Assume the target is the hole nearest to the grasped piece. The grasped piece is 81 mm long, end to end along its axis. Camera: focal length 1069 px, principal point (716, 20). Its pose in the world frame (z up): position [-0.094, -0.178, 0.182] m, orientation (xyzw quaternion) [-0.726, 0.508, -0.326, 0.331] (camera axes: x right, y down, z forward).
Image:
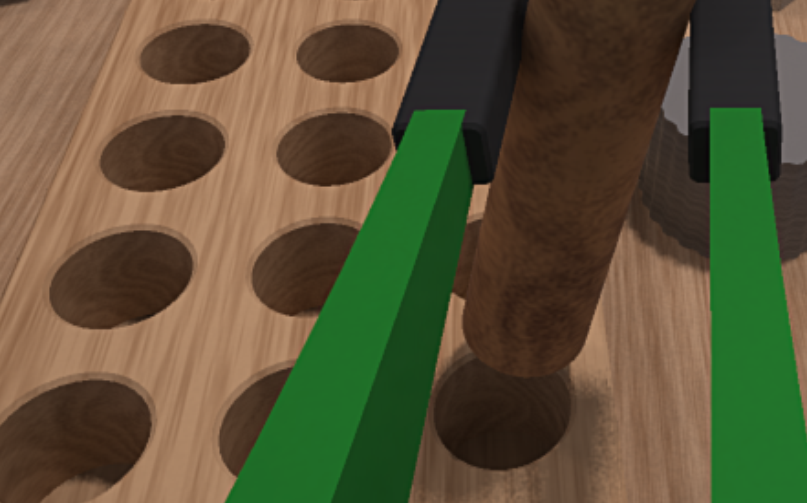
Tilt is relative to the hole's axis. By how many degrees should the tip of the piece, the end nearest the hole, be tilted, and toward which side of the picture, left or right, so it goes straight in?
7.4° to the right
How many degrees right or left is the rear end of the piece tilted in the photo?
7.4° right.
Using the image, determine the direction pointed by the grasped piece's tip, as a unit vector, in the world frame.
[-0.02, 0.13, -0.99]
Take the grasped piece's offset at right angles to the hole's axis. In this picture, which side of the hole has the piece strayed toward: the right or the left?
It has strayed toward the right.
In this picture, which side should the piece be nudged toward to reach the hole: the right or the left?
It should be nudged toward the left.
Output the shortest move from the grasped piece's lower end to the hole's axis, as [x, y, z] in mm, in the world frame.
[-7.3, -0.1, 0.0]
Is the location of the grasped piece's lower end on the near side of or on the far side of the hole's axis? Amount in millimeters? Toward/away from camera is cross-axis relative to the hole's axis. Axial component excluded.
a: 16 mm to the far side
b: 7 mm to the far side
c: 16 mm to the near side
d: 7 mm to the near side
b
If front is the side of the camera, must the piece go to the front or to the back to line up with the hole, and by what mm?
To the front, 7 mm.
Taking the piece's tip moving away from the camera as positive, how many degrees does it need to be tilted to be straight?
-1.8°
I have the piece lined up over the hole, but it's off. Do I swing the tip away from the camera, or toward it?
Toward the camera.
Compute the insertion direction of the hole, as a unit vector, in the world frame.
[0.00, 0.00, -1.00]
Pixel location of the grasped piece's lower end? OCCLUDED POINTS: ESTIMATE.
(524, 327)
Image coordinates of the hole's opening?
(503, 404)
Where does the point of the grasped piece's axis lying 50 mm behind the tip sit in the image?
(588, 88)
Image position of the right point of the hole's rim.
(571, 403)
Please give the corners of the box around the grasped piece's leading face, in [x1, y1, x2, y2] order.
[468, 282, 578, 375]
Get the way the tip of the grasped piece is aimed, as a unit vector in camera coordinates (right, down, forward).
[-0.27, 0.78, 0.57]
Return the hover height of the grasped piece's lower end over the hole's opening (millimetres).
10 mm
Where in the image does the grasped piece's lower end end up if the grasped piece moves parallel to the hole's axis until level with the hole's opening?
(522, 368)
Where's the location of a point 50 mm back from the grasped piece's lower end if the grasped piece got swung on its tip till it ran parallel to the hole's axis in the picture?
(538, 76)
